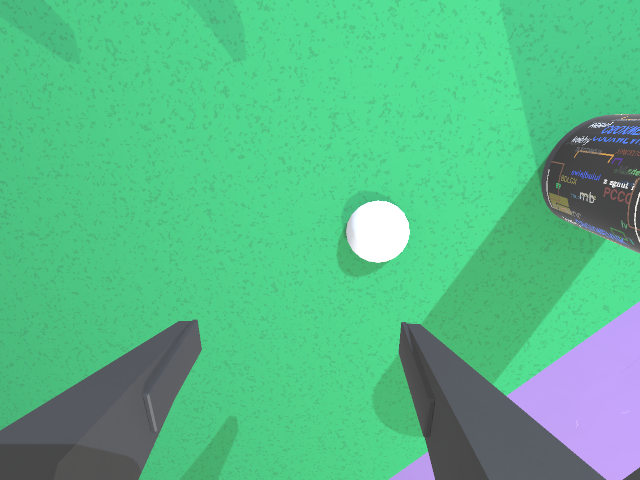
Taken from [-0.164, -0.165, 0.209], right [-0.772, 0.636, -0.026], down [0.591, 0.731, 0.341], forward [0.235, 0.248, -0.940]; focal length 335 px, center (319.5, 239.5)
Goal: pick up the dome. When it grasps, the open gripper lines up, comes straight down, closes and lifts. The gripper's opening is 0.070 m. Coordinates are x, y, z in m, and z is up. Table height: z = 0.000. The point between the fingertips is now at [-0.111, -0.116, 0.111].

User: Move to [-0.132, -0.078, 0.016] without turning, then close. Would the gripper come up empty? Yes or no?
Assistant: Yes
